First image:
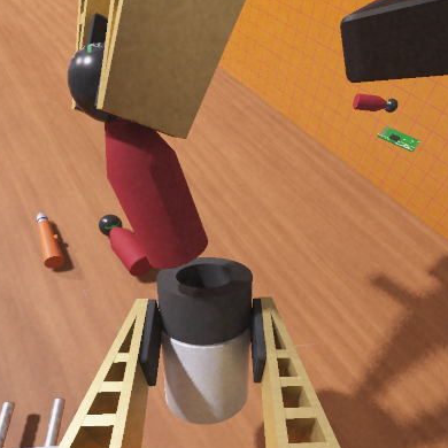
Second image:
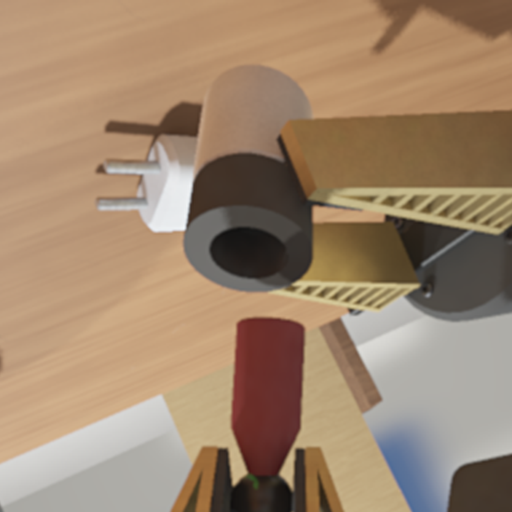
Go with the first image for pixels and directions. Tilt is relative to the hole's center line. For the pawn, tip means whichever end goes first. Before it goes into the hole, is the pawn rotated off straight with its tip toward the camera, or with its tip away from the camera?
It's rotated with its tip away from the camera.
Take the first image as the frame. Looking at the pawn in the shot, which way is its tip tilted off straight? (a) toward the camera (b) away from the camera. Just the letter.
b
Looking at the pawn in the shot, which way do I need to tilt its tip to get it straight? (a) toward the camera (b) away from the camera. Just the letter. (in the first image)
a
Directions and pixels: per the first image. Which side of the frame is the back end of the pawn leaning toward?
Left
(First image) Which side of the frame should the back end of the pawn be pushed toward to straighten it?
Right
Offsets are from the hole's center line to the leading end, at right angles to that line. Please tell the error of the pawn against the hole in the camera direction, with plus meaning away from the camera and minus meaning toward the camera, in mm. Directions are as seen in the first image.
-8.9 mm
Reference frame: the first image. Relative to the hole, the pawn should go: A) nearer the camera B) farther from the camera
B
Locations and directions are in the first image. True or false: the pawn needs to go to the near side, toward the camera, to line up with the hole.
False
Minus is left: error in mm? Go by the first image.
-6.5 mm
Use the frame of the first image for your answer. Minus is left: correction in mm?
6.5 mm
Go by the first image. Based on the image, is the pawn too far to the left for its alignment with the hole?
Yes
